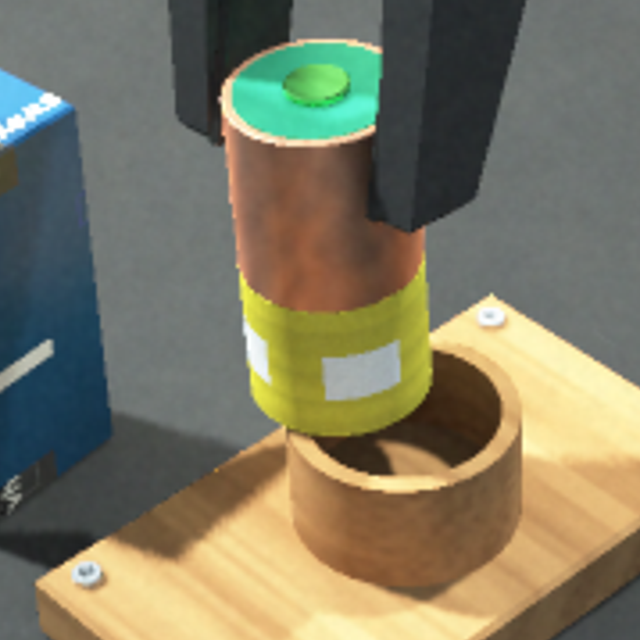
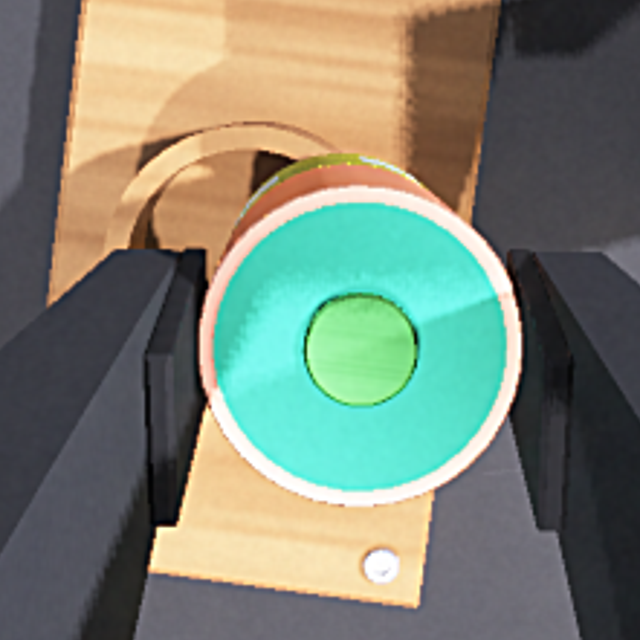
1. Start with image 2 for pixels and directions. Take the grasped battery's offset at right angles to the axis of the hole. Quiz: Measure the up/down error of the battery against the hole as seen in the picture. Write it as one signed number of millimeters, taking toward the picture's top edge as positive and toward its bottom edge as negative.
+0.7 mm
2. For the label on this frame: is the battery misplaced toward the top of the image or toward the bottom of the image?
Top
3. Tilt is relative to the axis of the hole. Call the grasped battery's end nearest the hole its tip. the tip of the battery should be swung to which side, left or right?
right
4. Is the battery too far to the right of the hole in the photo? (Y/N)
Y
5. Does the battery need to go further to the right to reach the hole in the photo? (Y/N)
N
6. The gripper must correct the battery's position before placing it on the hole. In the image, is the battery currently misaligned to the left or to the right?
To the right
